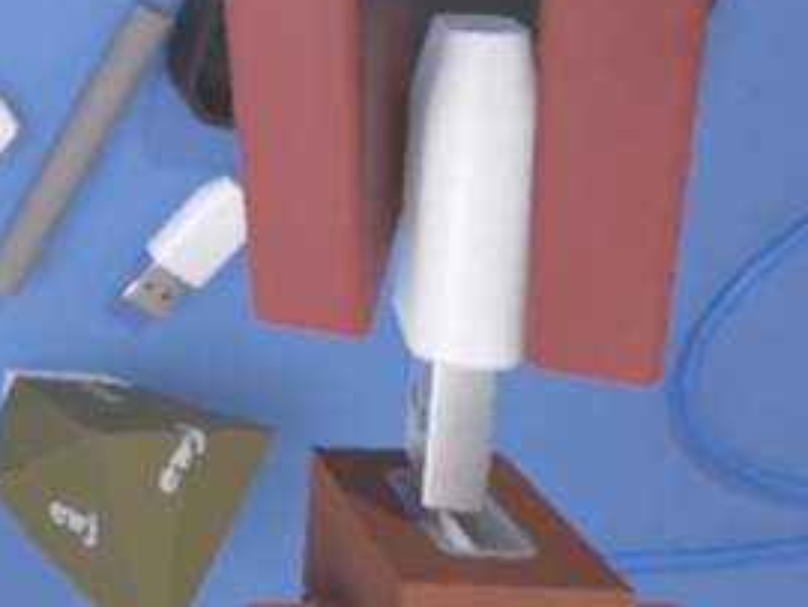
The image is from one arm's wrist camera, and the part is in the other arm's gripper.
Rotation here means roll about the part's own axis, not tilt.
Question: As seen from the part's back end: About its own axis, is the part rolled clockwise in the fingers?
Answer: no
